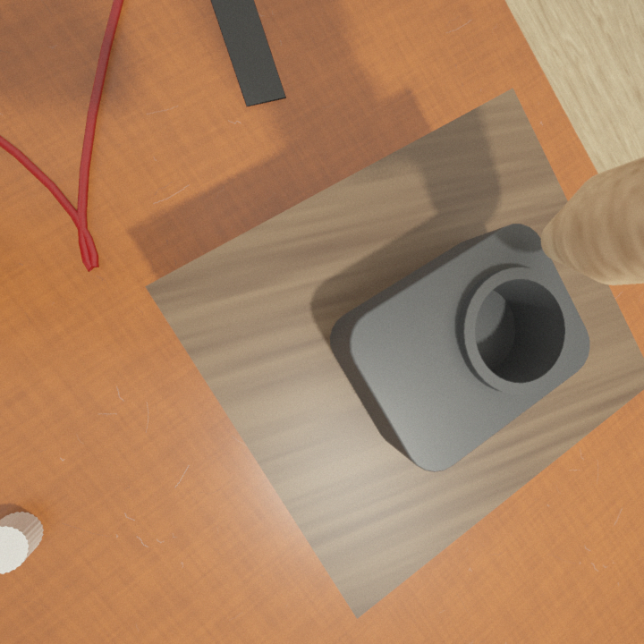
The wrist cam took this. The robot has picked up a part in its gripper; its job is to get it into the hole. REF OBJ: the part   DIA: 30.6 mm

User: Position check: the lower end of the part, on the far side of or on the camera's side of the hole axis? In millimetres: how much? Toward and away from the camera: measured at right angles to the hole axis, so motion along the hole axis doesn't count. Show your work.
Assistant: Tip at [556, 240], hole at [521, 331]
Gap along the axis ≈ 4.2 mm
Pushed straight in, it lands at [546, 243]
Its miss has a component of 34.0 px away from the camera
Scale that way ≈ 2.64 px/mm
Offset = 34.0 / 2.64 = 12.9 mm
Answer: 12.9 mm to the far side
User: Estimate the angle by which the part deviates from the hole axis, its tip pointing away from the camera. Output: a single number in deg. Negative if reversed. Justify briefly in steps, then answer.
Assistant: Tip at [556, 240]
20 mm back along its center line: [619, 227]
If it were straight, that would be at [617, 225]
The difference has a component of 1.8 px away from the camera
At about 3.04 px/mm, that's 1.8 / 3.04 = 0.6 mm
Its tail end leans asin(0.6 / 20) = 2° that way, so its tip points towards the camera
Answer: -2
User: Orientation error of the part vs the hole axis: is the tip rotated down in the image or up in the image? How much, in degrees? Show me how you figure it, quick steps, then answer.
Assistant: Tip at [556, 240]
20 mm back along its center line: [619, 227]
If it were straight, that would be at [617, 225]
The difference has a component of 2.2 px down in the image
At about 3.77 px/mm, that's 2.2 / 3.77 = 0.6 mm
Its tail end leans asin(0.6 / 20) = 2° that way, so its tip points up in the image
Answer: 2 degrees up
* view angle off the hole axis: 40 degrees
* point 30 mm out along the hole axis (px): [609, 333]
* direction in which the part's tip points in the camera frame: [-0.25, -0.03, 0.97]
